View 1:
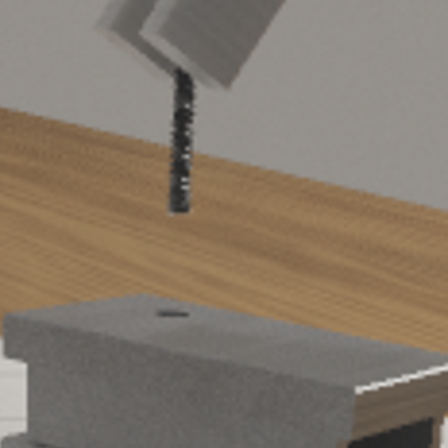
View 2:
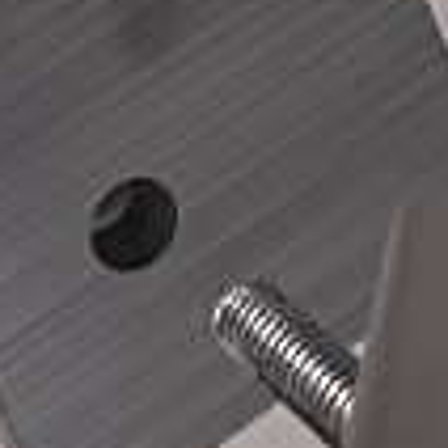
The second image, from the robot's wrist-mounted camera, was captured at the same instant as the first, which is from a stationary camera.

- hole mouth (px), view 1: [172, 314]
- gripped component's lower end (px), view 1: [178, 213]
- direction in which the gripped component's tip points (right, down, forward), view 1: [-0.07, 0.94, 0.32]
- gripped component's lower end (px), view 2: [245, 312]
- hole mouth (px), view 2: [134, 224]
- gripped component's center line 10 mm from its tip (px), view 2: [329, 388]
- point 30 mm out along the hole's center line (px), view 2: [367, 436]
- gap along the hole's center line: 15.9 mm
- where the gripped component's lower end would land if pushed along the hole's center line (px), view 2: [134, 213]
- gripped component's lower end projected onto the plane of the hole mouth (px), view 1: [173, 314]
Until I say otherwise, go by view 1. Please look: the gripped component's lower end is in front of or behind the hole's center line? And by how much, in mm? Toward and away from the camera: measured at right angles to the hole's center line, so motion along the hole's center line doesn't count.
in front, 0.6 mm
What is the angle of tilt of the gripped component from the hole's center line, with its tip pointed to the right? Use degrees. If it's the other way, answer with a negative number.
0
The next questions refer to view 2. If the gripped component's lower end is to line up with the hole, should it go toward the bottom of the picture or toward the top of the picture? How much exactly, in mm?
down, 0.6 mm
